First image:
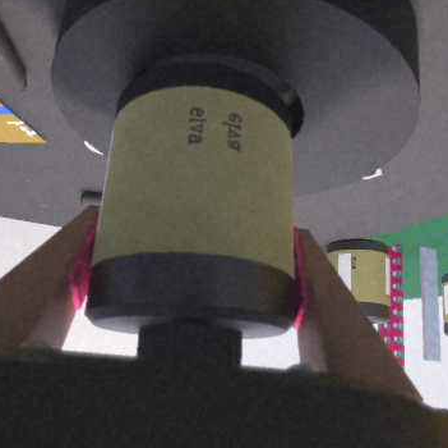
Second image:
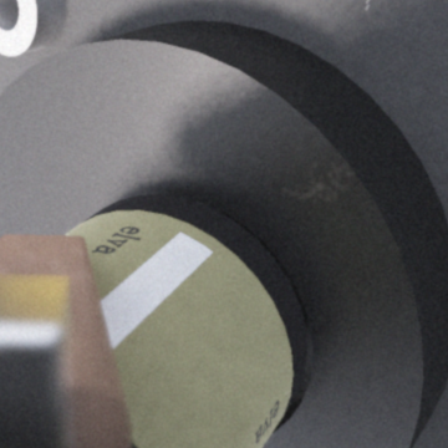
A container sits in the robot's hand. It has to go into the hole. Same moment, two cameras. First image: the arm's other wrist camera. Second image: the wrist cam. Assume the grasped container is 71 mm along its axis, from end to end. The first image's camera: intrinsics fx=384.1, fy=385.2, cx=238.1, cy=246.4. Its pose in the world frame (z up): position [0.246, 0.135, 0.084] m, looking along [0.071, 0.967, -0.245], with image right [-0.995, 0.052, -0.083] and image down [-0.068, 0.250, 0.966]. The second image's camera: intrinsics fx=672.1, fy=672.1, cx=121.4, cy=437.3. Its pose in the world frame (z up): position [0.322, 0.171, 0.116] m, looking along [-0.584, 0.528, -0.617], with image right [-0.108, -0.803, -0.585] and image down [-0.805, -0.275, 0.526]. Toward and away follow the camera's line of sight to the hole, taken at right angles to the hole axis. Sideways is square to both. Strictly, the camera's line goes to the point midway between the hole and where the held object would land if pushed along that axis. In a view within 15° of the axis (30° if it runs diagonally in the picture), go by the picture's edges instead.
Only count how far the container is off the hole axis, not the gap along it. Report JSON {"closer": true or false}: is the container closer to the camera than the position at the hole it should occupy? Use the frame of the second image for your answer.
{"closer": true}
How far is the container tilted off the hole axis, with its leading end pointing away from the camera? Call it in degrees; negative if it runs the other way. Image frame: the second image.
1
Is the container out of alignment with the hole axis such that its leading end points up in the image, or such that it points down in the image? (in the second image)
Up
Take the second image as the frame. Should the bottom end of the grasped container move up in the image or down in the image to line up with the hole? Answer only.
Down
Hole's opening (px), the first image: (216, 116)
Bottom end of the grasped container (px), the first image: (205, 122)
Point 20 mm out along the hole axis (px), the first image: (209, 180)
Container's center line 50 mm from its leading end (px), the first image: (194, 294)
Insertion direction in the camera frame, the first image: [0.08, -0.97, 0.25]
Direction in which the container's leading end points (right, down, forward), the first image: [0.03, -0.95, 0.32]
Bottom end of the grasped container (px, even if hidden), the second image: (180, 323)
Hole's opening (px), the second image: (186, 332)
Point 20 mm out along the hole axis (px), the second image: (123, 383)
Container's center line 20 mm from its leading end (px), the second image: (124, 382)
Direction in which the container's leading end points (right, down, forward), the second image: [0.52, -0.59, 0.62]
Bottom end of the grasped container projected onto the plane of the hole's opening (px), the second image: (187, 318)
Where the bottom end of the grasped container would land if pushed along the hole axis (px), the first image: (206, 115)
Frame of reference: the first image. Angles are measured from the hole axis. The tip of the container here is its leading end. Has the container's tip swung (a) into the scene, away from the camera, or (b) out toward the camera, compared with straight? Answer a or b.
a
